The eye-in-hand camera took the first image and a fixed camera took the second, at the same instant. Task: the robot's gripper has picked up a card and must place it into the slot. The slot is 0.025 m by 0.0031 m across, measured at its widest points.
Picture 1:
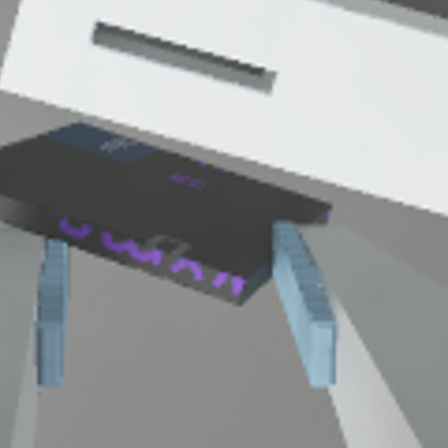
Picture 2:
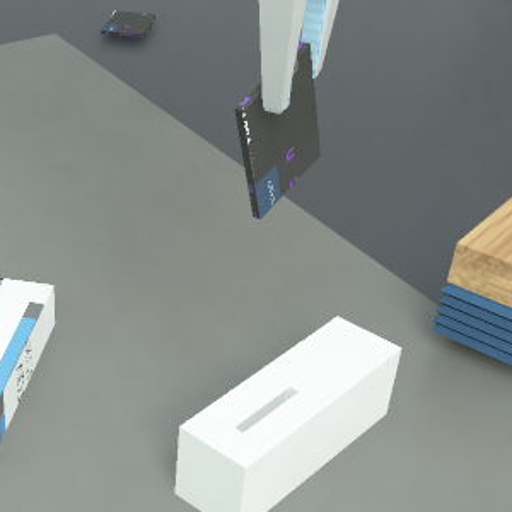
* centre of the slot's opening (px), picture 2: [267, 408]
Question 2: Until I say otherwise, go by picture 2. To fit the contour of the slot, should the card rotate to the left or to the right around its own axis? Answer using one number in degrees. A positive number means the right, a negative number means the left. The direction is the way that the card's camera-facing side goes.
-2
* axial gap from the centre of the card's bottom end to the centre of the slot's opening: 69.5 mm
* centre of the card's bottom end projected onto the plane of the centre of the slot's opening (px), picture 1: [168, 44]
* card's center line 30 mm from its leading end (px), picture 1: [90, 230]
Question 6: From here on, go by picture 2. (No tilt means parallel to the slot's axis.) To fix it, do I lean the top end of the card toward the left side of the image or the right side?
Right side
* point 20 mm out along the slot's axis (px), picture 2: [274, 351]
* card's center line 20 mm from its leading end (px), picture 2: [278, 119]
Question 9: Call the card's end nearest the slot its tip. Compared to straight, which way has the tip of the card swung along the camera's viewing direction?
Away from the camera
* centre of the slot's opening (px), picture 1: [184, 57]
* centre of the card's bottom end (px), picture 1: [200, 172]
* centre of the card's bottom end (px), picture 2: [287, 186]
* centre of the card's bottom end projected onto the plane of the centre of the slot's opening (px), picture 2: [258, 410]
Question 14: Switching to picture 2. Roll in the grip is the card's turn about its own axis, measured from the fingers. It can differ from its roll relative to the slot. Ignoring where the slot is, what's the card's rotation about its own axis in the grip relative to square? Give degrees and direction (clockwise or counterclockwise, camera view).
16° clockwise
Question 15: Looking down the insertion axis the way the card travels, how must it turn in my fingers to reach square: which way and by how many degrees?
Counterclockwise, 16 degrees
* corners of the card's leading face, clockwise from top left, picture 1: [80, 121], [333, 204], [326, 226], [74, 143]
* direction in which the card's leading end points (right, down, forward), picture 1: [0.33, -0.08, 0.94]
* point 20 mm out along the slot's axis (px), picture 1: [192, 86]
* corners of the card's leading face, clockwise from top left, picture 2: [313, 153], [320, 155], [260, 220], [253, 217]
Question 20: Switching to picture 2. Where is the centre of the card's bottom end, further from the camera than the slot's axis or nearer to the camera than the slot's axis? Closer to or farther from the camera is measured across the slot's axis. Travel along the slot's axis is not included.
nearer
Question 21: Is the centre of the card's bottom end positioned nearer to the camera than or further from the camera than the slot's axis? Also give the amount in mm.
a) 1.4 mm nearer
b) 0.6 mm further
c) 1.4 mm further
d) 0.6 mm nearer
a
